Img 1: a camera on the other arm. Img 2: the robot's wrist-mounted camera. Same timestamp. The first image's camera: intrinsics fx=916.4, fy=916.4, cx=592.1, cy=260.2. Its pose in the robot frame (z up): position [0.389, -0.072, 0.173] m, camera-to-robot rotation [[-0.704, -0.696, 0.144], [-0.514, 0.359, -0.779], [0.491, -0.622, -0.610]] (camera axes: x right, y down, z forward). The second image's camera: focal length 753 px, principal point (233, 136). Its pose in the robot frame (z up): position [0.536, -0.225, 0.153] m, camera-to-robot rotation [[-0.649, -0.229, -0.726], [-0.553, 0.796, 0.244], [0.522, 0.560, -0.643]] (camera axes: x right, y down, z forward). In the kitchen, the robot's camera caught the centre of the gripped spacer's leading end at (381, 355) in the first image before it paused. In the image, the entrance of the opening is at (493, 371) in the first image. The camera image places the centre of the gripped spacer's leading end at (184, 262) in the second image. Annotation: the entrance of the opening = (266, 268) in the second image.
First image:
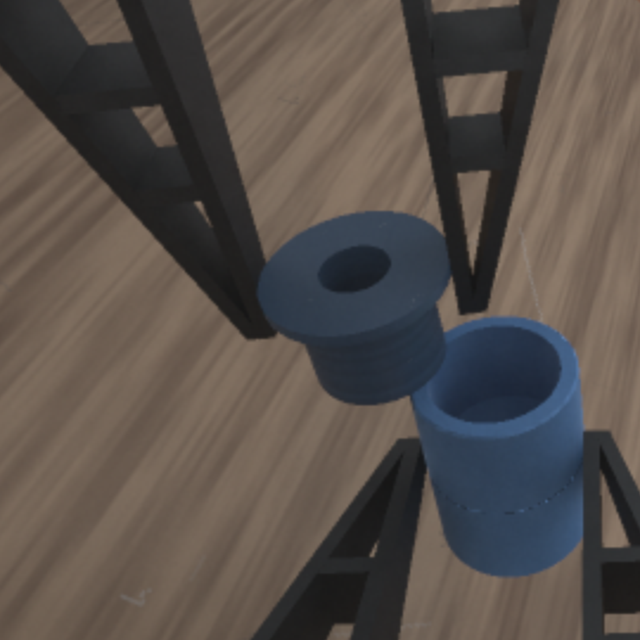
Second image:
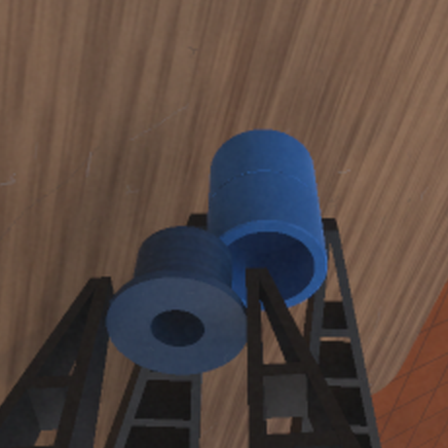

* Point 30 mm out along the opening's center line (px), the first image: (467, 212)
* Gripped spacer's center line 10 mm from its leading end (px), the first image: (367, 308)
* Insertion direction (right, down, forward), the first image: [0.05, 0.78, 0.62]
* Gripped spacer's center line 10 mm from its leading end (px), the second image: (180, 297)
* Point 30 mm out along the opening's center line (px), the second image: (271, 383)
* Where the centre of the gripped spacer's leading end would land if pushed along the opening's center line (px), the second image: (185, 256)
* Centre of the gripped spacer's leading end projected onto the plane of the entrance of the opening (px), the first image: (384, 364)

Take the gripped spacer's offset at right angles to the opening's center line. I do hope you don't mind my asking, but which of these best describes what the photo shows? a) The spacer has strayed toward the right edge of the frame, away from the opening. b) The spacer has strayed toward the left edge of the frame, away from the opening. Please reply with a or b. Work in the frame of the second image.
b

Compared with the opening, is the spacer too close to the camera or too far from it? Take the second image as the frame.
Too close

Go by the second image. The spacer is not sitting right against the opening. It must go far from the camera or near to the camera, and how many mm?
Far from the camera, by 3.1 mm.
